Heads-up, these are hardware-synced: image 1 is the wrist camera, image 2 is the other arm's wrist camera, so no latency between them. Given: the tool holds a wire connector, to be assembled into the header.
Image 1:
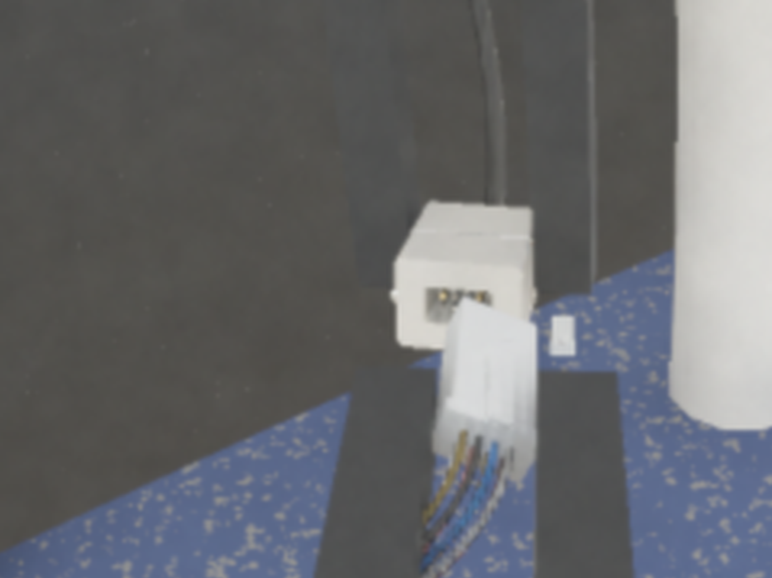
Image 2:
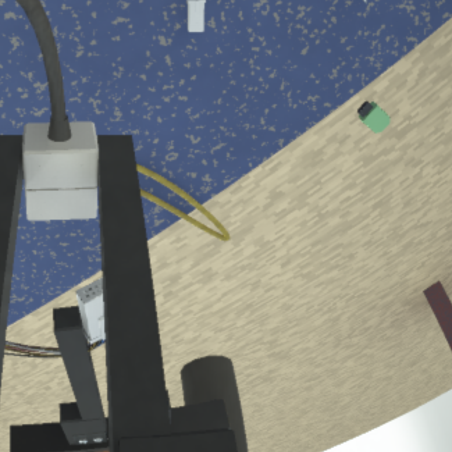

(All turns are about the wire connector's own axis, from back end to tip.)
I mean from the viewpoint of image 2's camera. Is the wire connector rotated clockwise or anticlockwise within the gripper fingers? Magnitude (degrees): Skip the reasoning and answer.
24° anticlockwise

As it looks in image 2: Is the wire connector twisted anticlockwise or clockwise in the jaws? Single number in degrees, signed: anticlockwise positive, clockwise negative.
+24

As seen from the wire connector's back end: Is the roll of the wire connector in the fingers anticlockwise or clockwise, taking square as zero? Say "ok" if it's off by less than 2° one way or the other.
Clockwise

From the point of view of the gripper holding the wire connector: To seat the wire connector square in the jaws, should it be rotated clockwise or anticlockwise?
Anticlockwise
